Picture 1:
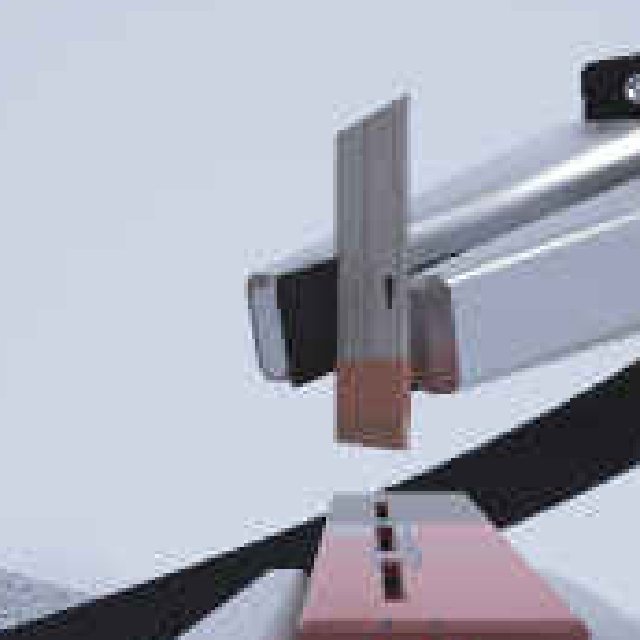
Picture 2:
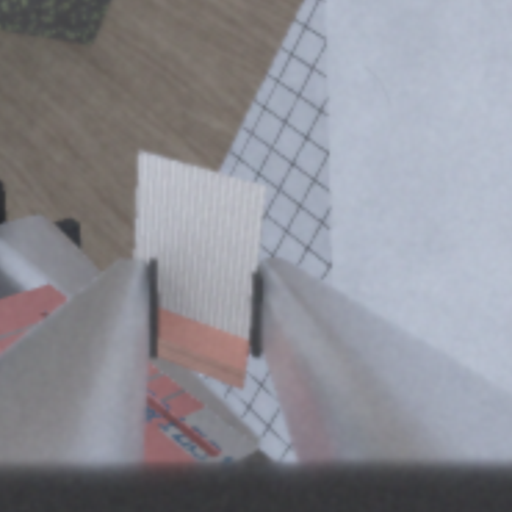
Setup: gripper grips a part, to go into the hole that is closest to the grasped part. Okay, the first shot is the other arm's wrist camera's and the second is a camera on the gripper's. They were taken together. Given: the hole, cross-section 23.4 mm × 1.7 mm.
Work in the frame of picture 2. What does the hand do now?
Roll the part 20.4° clockwise, as seen from its back end. Move the part 1.5 mm left and 1.3 mm to the near side. Then slide it straight in.

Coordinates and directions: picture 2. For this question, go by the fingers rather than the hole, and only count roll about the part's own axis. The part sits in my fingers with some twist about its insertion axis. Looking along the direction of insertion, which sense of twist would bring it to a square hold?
Counterclockwise

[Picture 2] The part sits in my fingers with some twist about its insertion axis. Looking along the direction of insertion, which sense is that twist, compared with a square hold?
Clockwise

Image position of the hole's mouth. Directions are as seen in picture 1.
(385, 536)

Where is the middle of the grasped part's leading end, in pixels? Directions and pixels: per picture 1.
(369, 446)

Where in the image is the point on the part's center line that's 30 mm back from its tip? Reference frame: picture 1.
(369, 182)

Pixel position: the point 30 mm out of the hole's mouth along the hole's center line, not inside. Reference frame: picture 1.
(386, 278)

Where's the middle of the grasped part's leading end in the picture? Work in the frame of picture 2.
(185, 366)

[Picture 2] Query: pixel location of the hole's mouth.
(173, 419)

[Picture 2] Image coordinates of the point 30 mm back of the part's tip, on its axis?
(197, 211)

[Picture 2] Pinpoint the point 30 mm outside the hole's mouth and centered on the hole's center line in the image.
(184, 272)

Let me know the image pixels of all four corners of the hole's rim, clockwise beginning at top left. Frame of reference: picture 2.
(130, 388), (137, 385), (220, 453), (212, 457)

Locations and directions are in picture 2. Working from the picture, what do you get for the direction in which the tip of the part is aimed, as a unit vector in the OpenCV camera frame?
[-0.06, 0.89, 0.45]

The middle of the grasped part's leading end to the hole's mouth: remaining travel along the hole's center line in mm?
10.7 mm

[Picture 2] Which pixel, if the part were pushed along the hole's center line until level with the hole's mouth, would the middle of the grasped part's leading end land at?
(182, 415)

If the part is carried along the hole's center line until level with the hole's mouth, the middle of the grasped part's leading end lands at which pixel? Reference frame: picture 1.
(369, 536)
